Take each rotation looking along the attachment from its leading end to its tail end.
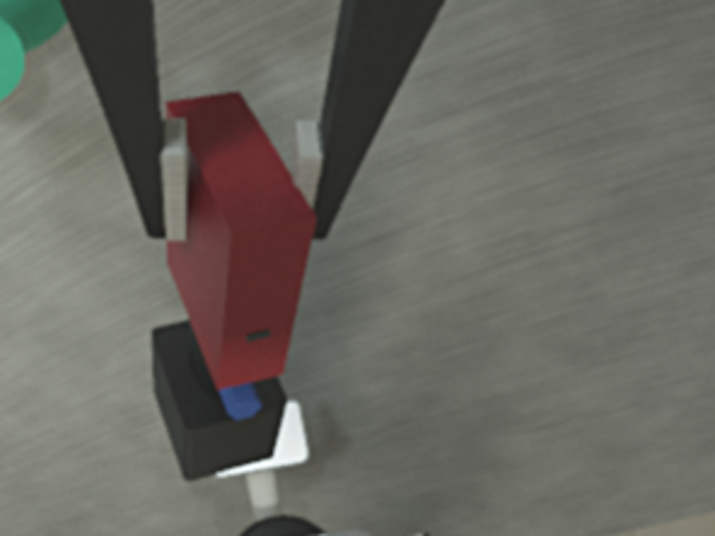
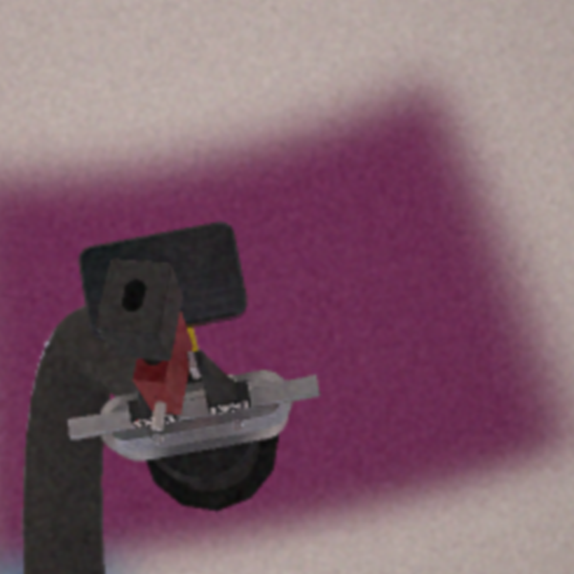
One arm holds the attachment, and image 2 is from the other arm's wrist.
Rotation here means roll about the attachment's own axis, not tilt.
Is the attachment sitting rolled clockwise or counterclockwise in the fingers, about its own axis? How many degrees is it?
18° clockwise

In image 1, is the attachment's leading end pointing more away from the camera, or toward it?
Away

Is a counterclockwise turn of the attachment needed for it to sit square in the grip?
Yes
